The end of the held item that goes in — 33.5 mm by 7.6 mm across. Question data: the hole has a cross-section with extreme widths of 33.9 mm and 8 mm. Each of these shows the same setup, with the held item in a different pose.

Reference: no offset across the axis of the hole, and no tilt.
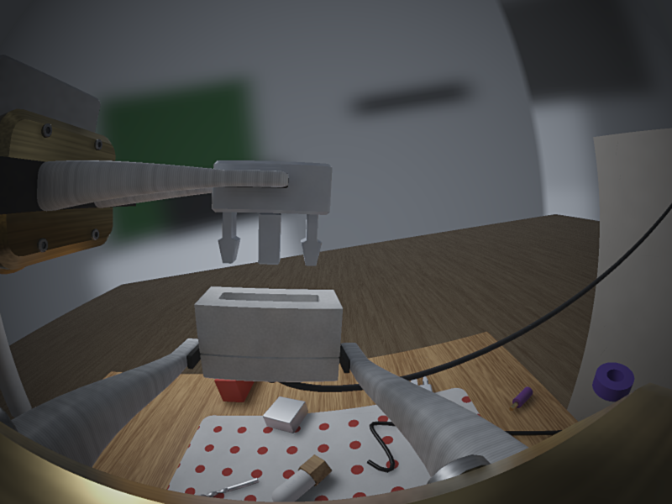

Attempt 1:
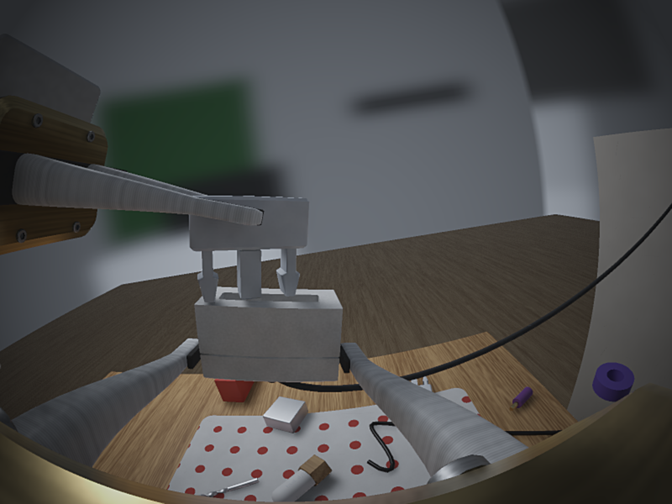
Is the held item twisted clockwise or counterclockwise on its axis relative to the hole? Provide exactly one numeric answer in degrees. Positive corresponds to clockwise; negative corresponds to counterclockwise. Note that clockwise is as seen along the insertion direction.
-18.5

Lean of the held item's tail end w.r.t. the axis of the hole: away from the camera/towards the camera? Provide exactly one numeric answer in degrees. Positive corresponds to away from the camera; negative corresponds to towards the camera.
-2.2

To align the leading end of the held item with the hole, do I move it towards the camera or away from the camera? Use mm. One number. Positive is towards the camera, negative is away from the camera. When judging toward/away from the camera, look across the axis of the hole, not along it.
-0.9

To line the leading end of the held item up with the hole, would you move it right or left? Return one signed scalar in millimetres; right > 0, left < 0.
6.8

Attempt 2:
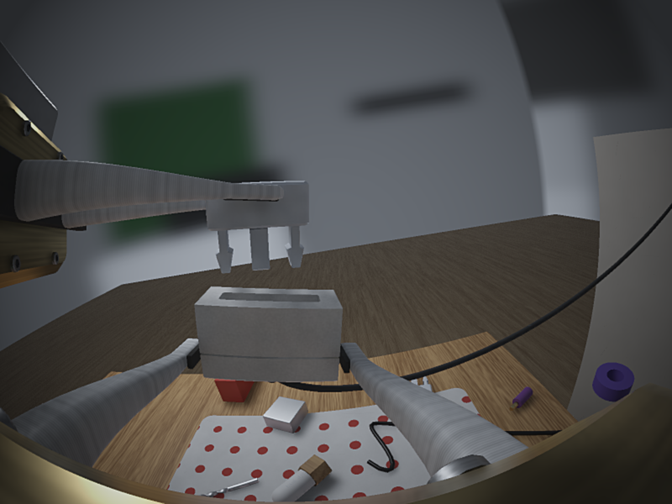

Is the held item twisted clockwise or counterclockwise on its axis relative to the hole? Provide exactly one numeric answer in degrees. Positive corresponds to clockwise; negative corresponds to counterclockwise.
-8.5

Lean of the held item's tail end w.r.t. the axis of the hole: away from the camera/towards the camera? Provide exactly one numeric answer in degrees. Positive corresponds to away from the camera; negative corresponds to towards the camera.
-6.8

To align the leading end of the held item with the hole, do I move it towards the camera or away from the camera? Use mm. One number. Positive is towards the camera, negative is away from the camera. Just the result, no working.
16.5

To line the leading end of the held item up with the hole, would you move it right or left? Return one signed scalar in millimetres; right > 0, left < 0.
3.1

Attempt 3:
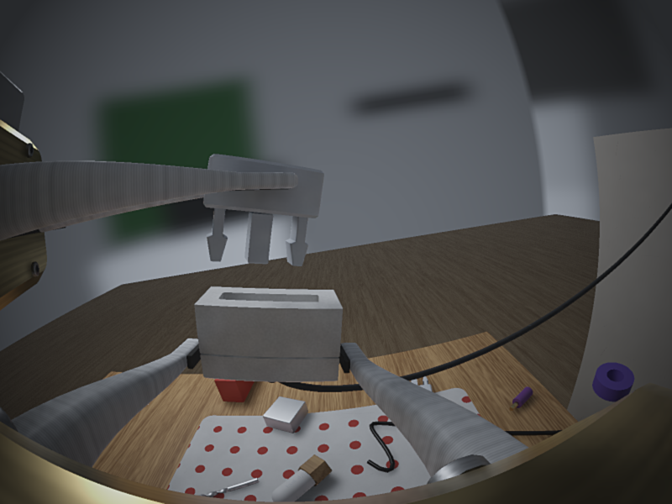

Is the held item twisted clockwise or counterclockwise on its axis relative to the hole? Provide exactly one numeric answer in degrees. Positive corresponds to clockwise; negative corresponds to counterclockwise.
-16.6

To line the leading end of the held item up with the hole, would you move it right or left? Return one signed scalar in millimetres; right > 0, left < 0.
4.5

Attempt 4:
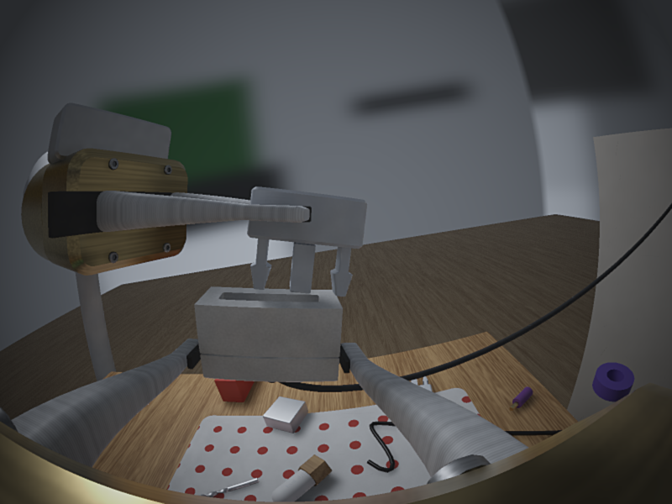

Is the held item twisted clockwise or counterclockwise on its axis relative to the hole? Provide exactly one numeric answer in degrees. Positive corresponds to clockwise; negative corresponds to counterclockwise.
-1.2

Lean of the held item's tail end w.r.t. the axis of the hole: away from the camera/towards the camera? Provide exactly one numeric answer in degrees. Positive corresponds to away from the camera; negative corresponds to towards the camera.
3.5

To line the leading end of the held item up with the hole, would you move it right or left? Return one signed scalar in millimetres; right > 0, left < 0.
-10.1

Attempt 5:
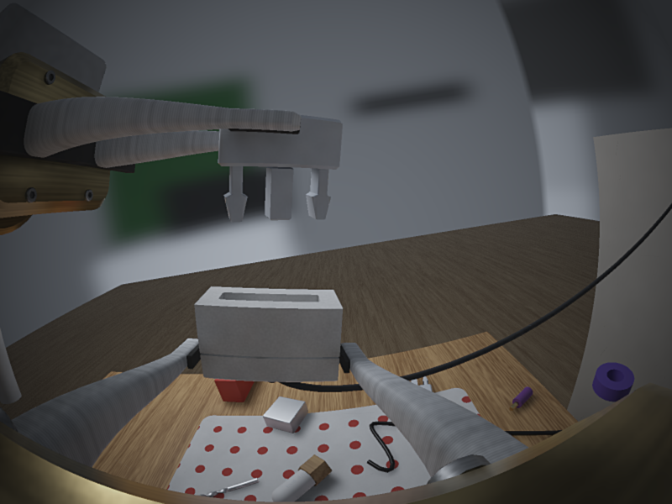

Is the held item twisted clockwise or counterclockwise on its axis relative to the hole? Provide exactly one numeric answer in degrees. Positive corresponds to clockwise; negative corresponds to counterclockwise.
-17.3

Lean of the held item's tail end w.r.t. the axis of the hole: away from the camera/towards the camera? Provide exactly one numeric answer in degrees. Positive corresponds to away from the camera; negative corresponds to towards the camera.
-8.6

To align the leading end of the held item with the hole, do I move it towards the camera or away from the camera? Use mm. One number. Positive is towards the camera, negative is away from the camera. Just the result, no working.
-1.5

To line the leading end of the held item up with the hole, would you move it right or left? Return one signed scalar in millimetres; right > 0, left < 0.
-2.3

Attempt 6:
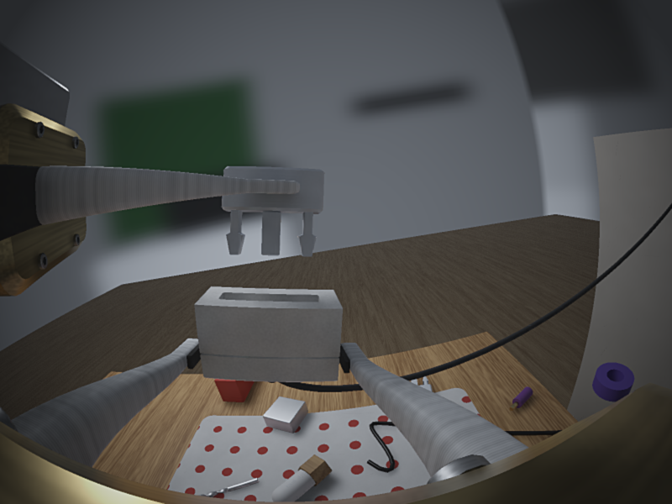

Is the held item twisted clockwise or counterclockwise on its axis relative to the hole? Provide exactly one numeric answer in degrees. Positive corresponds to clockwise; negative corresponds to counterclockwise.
-1.9

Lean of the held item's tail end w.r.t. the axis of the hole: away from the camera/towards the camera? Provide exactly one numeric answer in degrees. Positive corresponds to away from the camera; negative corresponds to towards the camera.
6.1

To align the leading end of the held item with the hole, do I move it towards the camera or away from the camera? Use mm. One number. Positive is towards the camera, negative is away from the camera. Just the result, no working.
13.3

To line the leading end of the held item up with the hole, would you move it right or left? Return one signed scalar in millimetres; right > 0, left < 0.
-0.4

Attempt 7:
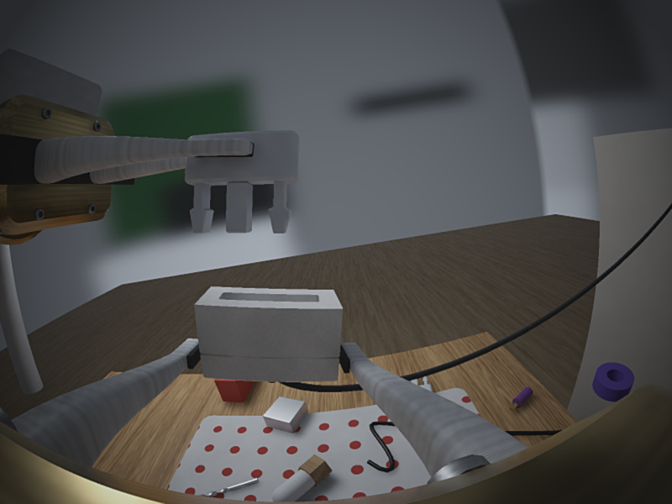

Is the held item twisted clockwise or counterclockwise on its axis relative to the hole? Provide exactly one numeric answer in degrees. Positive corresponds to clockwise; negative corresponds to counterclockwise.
5.4

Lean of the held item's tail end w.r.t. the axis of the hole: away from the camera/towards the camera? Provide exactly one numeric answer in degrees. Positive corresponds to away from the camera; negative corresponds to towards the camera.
3.2

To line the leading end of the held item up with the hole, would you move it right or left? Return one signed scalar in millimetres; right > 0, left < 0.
10.0
